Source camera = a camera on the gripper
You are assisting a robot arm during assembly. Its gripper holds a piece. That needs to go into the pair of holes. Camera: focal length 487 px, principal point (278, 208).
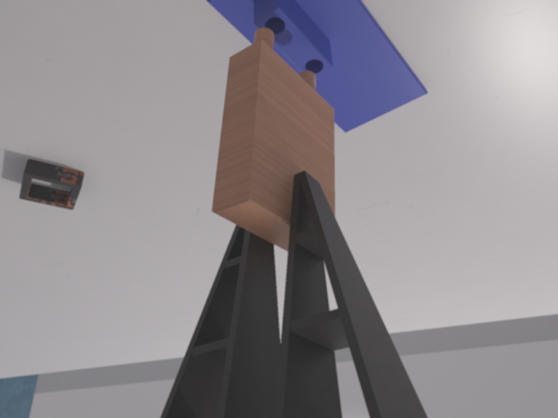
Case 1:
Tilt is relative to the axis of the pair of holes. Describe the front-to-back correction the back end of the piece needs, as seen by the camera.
Leaning toward the camera
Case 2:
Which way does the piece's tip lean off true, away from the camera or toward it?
Toward
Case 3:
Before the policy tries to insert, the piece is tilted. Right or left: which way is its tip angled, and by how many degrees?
Right, 4 degrees
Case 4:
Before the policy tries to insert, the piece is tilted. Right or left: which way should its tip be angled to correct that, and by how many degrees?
Left, 4 degrees
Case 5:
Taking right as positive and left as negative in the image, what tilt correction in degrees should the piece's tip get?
-4°
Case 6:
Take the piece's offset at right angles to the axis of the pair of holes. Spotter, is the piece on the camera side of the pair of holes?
Yes
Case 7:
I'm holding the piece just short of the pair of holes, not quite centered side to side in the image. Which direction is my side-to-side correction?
Rightward.
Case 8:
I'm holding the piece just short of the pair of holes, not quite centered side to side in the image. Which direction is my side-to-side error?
Leftward.
